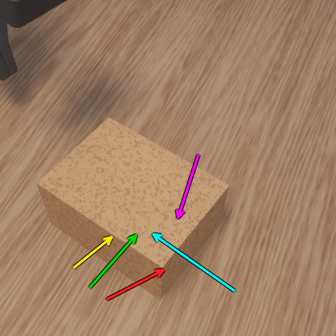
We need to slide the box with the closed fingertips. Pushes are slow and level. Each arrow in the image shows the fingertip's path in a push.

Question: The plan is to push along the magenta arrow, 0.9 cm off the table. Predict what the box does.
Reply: It slides, and turns clockwise by about 15° (seen from above).
